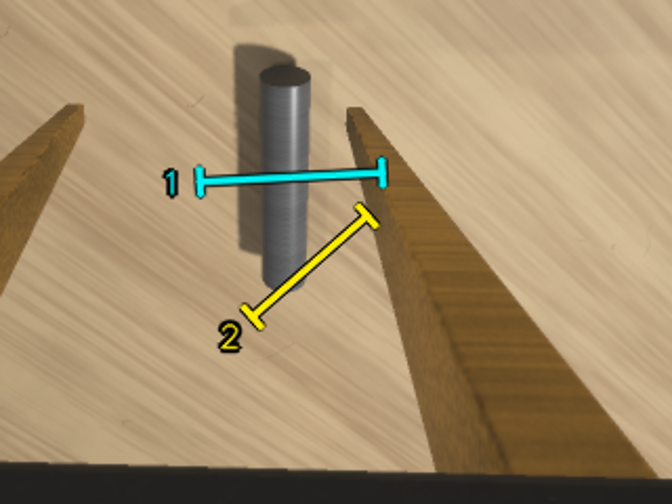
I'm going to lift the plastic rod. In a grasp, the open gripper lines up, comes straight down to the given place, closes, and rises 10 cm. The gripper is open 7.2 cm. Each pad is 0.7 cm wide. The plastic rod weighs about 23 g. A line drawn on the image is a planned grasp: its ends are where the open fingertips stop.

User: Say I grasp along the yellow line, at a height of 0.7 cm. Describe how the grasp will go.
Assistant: A finger catches its edge, and pushes it aside.
